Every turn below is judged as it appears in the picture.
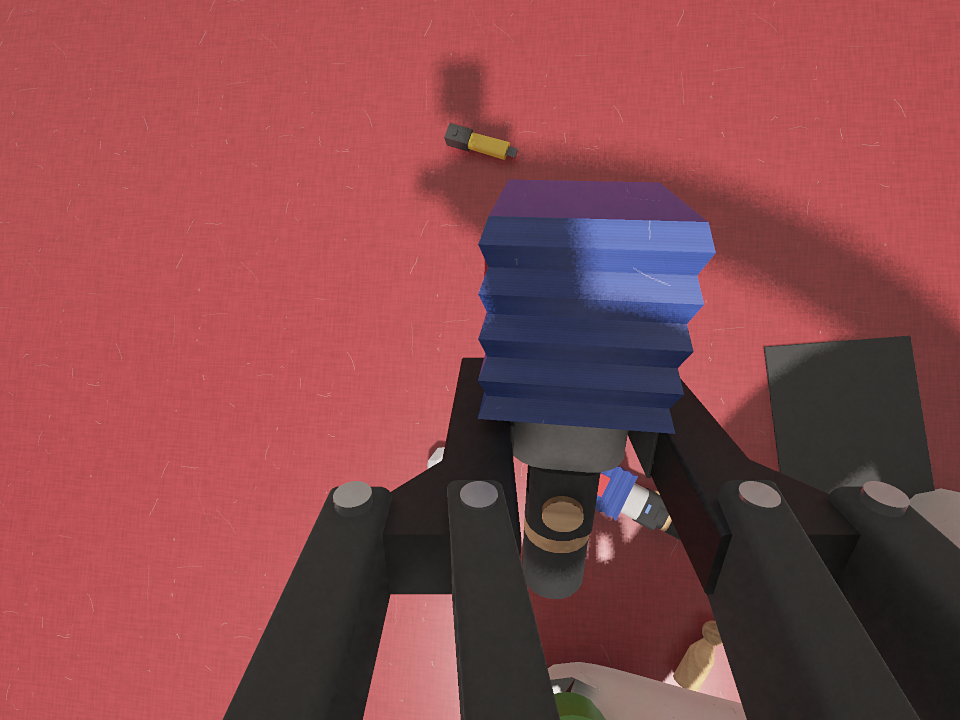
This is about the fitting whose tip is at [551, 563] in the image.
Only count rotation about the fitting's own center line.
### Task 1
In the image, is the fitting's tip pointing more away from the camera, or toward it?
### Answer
away

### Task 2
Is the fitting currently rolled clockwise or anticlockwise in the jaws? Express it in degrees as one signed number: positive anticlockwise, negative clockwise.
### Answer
-8

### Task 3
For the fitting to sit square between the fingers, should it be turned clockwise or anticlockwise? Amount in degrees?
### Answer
8 deg anticlockwise
